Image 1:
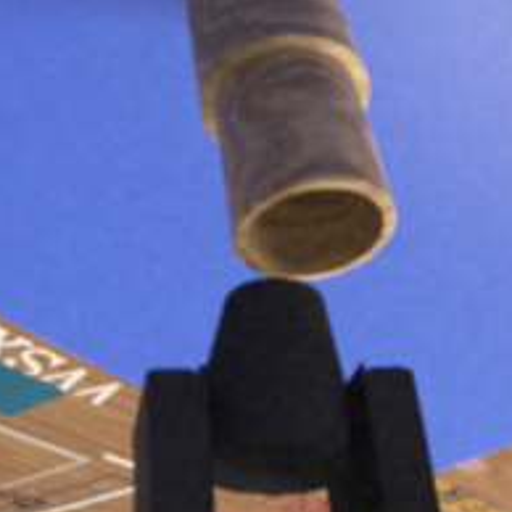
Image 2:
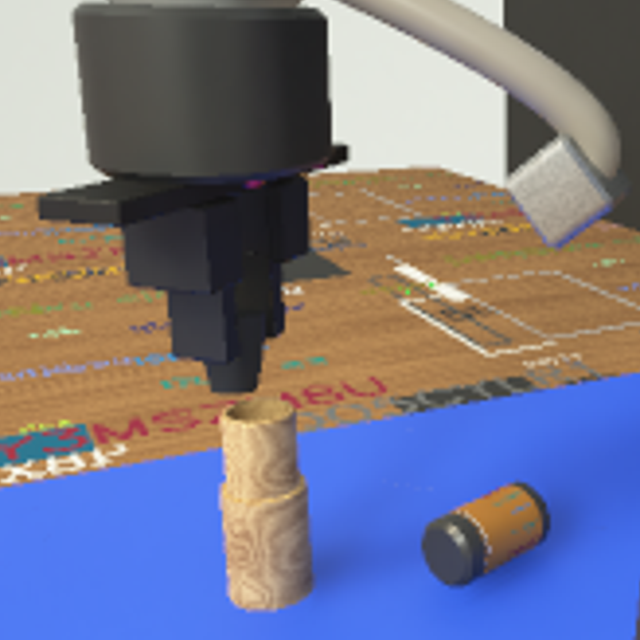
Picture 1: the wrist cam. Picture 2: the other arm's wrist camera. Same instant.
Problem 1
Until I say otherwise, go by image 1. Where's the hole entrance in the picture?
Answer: [315, 235]
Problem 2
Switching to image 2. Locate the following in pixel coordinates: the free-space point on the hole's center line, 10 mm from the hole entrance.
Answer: [255, 378]
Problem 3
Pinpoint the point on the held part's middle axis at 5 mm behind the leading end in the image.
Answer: [233, 373]
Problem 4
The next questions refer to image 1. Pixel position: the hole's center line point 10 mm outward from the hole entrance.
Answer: [328, 302]
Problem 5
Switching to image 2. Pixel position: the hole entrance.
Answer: [257, 410]
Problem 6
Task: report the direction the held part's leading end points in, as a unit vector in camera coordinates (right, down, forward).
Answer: [-0.02, 0.98, 0.18]
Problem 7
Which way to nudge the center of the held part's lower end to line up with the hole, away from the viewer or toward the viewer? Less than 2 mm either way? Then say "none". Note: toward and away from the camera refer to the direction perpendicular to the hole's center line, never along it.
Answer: Toward
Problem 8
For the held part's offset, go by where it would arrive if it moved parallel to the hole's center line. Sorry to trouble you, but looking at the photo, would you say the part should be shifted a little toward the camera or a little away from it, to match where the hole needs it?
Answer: toward
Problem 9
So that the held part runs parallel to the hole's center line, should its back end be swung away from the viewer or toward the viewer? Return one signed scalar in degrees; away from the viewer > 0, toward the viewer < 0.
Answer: -7
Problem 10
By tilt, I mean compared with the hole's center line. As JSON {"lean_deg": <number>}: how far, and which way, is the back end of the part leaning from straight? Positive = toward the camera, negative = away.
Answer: {"lean_deg": -7}
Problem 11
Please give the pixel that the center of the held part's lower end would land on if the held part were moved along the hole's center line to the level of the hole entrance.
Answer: [235, 402]
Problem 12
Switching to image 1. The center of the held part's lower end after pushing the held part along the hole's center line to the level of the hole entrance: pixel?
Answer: [270, 278]
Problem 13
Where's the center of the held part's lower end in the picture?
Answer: [274, 305]
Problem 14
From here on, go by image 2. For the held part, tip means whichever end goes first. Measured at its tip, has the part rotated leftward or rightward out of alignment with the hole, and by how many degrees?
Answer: Leftward, 2°
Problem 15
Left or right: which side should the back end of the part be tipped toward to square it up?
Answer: Left
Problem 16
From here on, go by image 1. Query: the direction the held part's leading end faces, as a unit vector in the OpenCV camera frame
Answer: [0.14, -0.78, 0.61]
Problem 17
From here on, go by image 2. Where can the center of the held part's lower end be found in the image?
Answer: [234, 389]
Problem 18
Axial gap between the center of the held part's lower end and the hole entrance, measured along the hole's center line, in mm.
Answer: 4.3 mm
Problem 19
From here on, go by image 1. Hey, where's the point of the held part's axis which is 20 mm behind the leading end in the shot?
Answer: [271, 447]
